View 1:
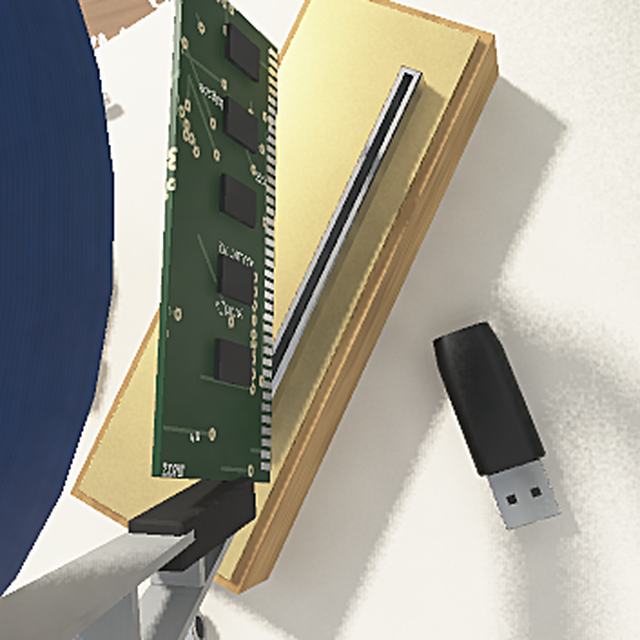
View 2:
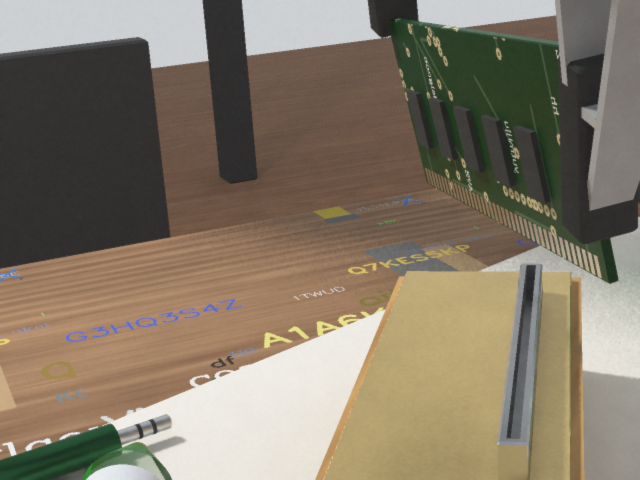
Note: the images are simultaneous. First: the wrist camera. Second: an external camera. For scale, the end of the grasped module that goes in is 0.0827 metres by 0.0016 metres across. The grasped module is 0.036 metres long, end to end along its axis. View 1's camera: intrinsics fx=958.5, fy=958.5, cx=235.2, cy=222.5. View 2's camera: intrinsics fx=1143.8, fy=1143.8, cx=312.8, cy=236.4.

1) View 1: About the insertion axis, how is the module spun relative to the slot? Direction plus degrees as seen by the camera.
CCW 26°
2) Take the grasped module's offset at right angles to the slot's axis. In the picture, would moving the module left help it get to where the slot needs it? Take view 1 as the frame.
No
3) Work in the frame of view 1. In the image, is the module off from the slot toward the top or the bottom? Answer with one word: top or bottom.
bottom
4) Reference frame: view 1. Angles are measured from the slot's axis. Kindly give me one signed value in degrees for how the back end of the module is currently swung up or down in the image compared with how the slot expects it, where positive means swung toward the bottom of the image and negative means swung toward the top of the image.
-3°
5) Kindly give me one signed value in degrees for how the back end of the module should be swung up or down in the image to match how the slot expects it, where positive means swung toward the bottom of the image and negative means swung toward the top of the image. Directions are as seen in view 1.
+3°
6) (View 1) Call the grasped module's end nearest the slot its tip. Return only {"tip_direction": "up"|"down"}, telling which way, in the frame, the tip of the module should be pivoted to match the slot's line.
{"tip_direction": "up"}
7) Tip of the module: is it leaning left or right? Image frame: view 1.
Right.
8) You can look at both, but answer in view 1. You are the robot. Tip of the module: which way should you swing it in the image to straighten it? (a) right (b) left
b
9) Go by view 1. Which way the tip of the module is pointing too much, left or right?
It points too much to the right.
